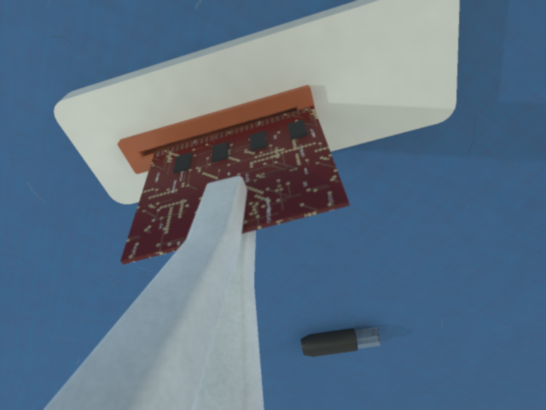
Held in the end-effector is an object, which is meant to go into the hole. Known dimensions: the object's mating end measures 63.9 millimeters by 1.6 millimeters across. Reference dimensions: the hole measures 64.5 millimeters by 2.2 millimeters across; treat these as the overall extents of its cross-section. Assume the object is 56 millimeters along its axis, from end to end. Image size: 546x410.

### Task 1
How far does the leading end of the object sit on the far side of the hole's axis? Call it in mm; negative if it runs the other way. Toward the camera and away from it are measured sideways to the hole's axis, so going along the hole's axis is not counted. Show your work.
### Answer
Leading end at (232, 131), hole at (216, 133)
Gap along the axis ≈ 1.1 mm
Pushed straight in, it lands at (232, 129)
Its miss has a component of 7.0 px towards the camera
Scale that way ≈ 2.35 px/mm
Offset = 7.0 / 2.35 = 3.0 mm
Final answer: -3.0

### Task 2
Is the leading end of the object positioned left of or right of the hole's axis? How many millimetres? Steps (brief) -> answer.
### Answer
Leading end at (232, 131), hole at (216, 133)
Gap along the axis ≈ 1.1 mm
Pushed straight in, it lands at (232, 129)
Its miss has a component of 15.0 px right
Scale that way ≈ 2.63 px/mm
Offset = 15.0 / 2.63 = 5.7 mm
Final answer: Right, 5.7 mm

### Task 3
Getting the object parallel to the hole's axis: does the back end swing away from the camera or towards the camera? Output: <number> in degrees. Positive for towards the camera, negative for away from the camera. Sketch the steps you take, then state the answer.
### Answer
Leading end at (232, 131)
20 mm back along its center line: (232, 159)
If it were straight, that would be at (229, 157)
The difference has a component of 1.8 px away from the camera
At about 2.55 px/mm, that's 1.8 / 2.55 = 0.7 mm
Its back end leans asin(0.7 / 20) = 2° that way, so its leading end points towards the camera
Final answer: 2

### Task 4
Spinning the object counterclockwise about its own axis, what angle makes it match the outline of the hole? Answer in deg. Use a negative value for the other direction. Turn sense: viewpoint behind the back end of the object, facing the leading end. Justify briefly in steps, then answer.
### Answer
Across its leading end, its midline runs from (158, 153) to (310, 107)
Matched to the hole, that would run from (158, 153) to (310, 107)
So it's rolled about 0°
Final answer: 0

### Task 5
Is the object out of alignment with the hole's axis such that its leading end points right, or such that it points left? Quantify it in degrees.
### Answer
Left, 3°

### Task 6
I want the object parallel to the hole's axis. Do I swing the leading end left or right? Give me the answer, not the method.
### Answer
Right
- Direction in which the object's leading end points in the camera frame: [-0.08, -0.65, 0.75]
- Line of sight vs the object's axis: 29°
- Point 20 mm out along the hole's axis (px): (211, 160)
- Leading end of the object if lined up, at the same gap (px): (216, 135)
